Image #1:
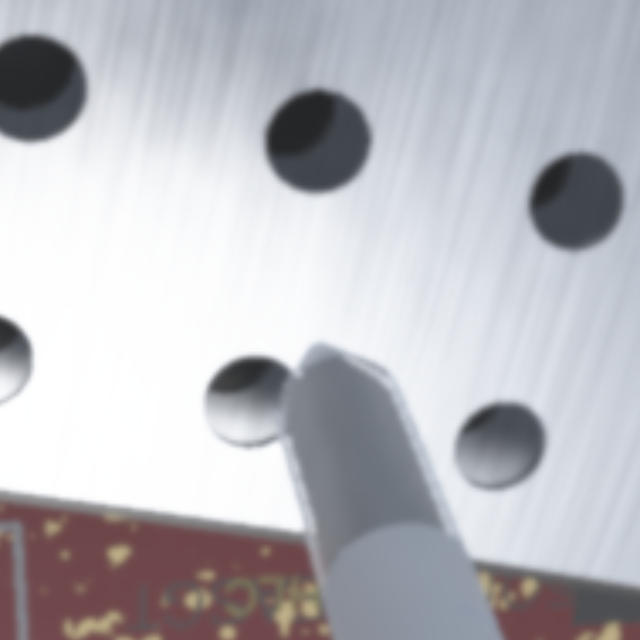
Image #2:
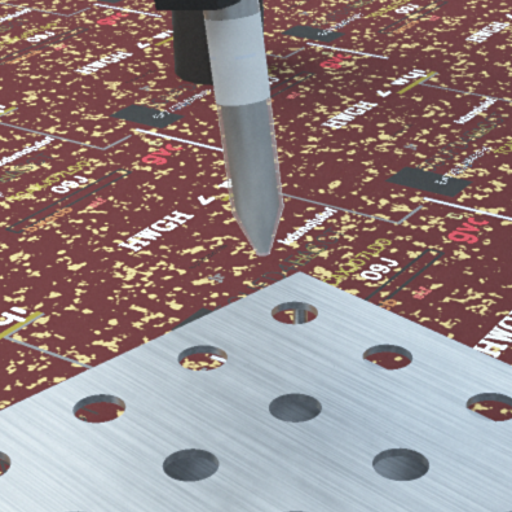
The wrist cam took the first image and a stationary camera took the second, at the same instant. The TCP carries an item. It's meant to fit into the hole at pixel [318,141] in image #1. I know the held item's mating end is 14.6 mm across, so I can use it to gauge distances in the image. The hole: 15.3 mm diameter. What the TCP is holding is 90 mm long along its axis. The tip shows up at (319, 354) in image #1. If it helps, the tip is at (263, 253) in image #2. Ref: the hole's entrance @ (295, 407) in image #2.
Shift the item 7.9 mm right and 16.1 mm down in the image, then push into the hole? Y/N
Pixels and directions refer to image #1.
No. That move goes the wrong way. Tilt the item's back end 9° up in the image, pivoting on its tip. Shift the item 7.9 mm right and 16.1 mm up in the image. Then push it straight in.
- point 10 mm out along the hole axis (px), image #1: (334, 159)
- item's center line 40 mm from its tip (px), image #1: (390, 559)
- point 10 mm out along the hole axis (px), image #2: (295, 377)
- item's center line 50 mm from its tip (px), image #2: (240, 77)
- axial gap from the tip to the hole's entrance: 41.2 mm
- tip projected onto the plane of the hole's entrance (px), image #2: (265, 379)
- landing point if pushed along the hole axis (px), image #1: (255, 251)
